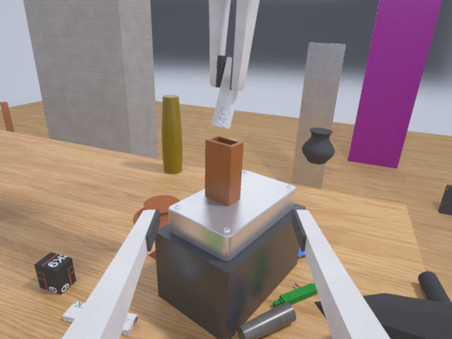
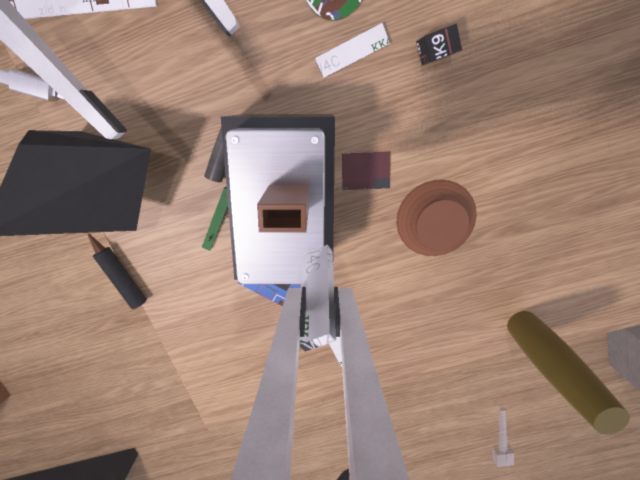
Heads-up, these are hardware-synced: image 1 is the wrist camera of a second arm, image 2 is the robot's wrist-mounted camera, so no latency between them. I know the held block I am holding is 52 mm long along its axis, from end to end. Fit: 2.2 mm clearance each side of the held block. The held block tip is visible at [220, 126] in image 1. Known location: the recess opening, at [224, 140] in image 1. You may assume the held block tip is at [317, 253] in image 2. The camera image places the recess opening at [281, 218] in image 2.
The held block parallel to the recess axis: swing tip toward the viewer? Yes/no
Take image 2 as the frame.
no

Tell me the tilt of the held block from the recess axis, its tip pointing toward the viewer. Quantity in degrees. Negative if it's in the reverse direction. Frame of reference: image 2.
19

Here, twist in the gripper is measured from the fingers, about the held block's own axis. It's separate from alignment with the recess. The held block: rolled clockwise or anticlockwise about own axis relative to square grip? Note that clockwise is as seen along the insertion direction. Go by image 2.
anticlockwise
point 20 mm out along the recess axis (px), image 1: [225, 113]
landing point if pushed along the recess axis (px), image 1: [220, 131]

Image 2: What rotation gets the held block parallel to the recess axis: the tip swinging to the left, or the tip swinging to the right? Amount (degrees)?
3° right
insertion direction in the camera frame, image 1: [-0.04, 0.92, 0.39]
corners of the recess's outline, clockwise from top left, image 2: [262, 209], [300, 209], [301, 228], [263, 228]
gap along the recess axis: 0.0036 m

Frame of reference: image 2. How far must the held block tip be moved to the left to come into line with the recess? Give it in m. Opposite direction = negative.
0.0197

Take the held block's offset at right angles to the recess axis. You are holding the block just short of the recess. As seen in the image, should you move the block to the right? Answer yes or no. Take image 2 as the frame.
No
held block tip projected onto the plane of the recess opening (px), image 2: [317, 250]
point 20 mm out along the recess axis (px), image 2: [277, 231]
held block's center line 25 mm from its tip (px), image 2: [317, 291]

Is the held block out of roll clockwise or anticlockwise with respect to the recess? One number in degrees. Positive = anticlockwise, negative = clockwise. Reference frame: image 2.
31

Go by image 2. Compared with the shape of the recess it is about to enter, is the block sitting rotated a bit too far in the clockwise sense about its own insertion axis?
No

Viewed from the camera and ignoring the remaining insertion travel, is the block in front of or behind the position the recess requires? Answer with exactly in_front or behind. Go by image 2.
behind
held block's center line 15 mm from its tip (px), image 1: [225, 107]
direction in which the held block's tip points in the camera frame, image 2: [0.00, -0.64, 0.77]

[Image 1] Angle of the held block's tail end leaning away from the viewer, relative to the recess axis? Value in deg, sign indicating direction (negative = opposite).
16

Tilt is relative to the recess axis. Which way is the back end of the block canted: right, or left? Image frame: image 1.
It's canted right.
